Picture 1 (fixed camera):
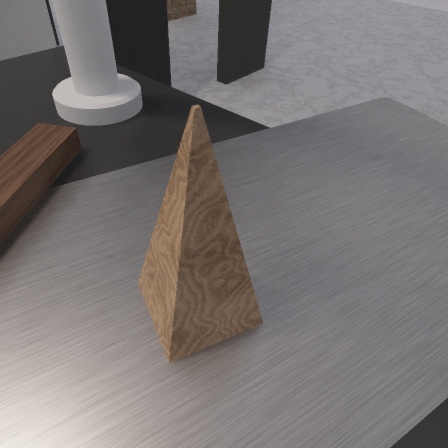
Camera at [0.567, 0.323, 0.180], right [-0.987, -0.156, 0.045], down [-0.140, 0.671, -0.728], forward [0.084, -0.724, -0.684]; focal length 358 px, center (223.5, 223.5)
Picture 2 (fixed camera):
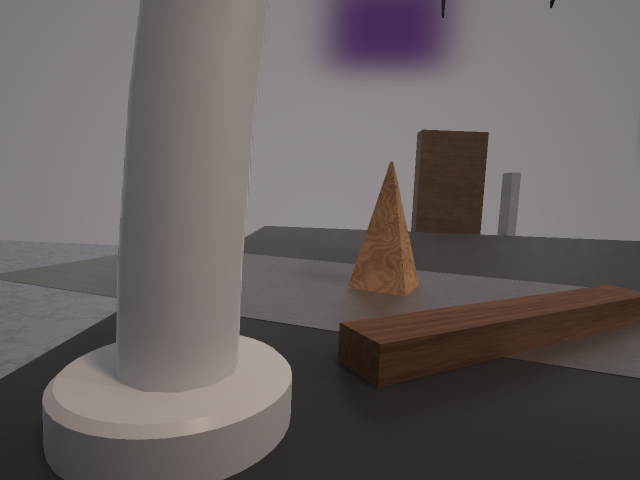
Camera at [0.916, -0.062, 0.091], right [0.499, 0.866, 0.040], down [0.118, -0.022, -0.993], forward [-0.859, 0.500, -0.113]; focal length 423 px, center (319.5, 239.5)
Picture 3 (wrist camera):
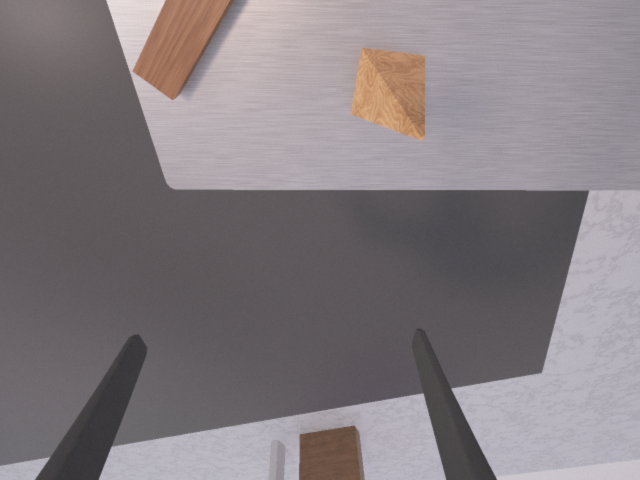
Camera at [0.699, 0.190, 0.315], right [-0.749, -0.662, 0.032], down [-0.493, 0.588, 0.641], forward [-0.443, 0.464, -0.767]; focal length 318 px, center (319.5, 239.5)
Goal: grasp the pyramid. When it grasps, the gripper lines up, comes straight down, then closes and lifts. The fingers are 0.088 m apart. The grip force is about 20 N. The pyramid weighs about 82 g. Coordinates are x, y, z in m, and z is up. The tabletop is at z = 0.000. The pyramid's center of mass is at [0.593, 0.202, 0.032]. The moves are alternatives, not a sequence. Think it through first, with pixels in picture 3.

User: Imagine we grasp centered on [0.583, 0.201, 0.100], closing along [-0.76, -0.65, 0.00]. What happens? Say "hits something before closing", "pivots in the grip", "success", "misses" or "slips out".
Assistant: Open fingertips: [361, 133] and [485, 133]
Their height above the table: 0.100 m
Way in: clear.
The fingers overlap it by 0.022 m from their tips.
Width at the pads: 0.013 m
Once gripped, the pads press on it about 15° from head-on.
Weight: about 82 g
Center of mass: [392, 96], 0.003 m horizontally from the middle of where it's gripped
The pads can hold that.
Answer: success

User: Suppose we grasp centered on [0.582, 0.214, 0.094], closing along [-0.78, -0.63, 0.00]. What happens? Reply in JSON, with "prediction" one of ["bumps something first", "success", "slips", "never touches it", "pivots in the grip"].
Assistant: Open fingertips: [348, 143] and [466, 146]
Their height above the table: 0.094 m
Way in: clear.
Between the pads: nothing. They close 0.004 m to the side of it.
Answer: {"prediction": "never touches it"}

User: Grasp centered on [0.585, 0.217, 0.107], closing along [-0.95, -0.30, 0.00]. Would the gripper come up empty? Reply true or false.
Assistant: Open fingertips: [350, 128] and [456, 174]
Their height above the table: 0.107 m
Way in: clear.
Between the pads: nothing. They close 0.006 m to the side of it.
Answer: true

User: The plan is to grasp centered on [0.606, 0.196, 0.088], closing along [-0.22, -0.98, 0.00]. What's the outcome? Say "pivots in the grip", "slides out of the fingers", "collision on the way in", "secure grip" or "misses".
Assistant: Open fingertips: [350, 136] and [466, 56]
Their height above the table: 0.088 m
Way in: clear.
The fingers overlap it by 0.009 m from their tips.
They meet a corner or a slope.
That's too steep for friction to hold.
Answer: slides out of the fingers

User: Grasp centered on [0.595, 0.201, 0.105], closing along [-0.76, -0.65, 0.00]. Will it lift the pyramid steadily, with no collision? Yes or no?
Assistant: Open fingertips: [350, 124] and [480, 124]
Their height above the table: 0.105 m
Way in: clear.
The fingers overlap it by 0.017 m from their tips.
Width at the pads: 0.010 m
Once gripped, the pads press on it about 15° from head-on.
Weight: about 82 g
Center of mass: [392, 96], 0.001 m horizontally from the middle of where it's gripped
The pads can hold that.
Answer: Yes
